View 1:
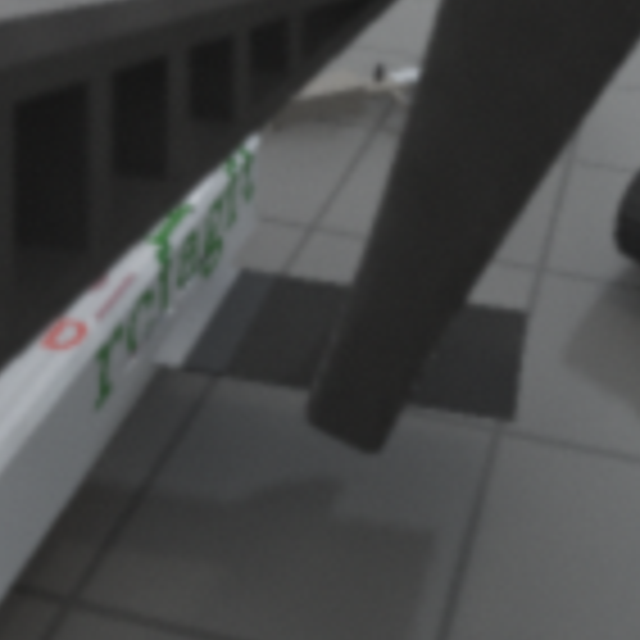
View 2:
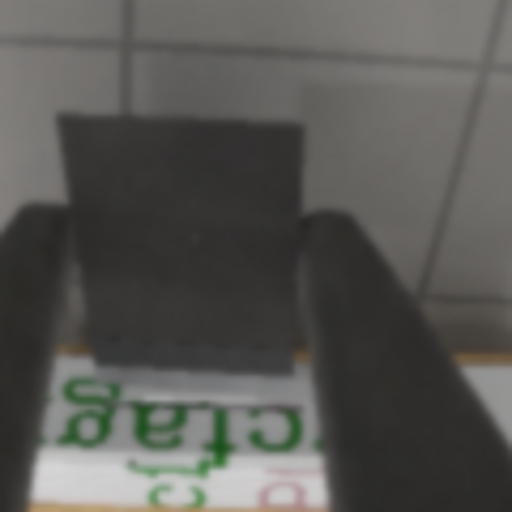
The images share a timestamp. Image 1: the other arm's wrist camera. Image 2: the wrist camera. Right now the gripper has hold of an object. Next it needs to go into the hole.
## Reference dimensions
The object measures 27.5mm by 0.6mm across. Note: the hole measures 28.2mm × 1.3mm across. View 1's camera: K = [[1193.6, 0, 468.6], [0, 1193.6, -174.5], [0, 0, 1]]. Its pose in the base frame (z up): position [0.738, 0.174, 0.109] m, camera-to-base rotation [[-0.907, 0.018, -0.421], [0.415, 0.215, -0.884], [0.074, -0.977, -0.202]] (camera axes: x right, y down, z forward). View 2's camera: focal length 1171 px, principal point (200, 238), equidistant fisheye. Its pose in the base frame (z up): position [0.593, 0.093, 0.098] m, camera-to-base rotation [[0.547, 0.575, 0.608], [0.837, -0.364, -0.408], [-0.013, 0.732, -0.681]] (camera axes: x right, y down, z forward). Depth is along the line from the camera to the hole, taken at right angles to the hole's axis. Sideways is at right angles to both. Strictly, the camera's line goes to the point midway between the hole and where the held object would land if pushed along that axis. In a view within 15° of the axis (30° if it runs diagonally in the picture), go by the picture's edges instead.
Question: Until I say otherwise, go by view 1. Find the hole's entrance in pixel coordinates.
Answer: (169, 306)
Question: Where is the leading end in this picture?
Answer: (186, 310)
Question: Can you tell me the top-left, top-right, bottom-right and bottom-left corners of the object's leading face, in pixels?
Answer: (215, 265), (215, 269), (152, 363), (152, 359)
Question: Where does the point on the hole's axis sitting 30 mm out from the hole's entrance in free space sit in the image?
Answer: (371, 343)
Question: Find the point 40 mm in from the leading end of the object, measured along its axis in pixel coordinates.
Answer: (458, 352)
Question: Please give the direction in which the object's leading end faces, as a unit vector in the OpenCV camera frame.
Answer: [-0.99, -0.11, 0.10]
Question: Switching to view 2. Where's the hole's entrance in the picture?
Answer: (205, 404)
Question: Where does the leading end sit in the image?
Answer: (194, 388)
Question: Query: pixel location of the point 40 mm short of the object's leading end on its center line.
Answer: (182, 179)
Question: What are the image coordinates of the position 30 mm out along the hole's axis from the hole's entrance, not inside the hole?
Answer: (213, 261)
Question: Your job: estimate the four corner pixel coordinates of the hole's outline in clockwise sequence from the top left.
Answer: (105, 397), (305, 402), (306, 410), (105, 404)
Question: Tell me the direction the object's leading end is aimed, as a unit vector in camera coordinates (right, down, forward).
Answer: [0.03, 0.69, 0.72]
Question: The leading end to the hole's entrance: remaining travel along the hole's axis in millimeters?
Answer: 2 mm
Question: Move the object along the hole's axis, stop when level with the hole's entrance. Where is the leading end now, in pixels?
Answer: (193, 395)
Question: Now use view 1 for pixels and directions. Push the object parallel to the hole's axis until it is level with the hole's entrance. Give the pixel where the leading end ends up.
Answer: (174, 308)
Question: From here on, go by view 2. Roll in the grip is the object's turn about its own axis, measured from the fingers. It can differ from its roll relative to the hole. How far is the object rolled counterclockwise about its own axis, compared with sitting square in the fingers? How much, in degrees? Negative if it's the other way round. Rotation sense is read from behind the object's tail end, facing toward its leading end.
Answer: -4.8
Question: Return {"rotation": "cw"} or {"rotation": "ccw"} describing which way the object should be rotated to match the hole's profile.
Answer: {"rotation": "ccw"}
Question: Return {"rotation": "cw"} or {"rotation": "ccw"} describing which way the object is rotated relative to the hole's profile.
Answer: {"rotation": "cw"}
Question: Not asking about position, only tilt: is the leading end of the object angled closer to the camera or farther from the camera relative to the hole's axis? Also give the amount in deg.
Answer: Closer, 0.5°
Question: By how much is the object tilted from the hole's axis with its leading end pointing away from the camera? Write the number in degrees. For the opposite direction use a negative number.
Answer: -0.5
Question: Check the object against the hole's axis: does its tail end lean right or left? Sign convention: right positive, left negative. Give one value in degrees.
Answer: -3.3
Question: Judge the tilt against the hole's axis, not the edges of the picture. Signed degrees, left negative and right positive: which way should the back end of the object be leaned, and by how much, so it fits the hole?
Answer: +3.3°
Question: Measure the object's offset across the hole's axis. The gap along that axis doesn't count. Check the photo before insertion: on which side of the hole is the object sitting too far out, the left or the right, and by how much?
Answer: The left, 2 mm
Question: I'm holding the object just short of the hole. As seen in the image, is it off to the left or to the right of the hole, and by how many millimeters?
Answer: To the left, 2 mm
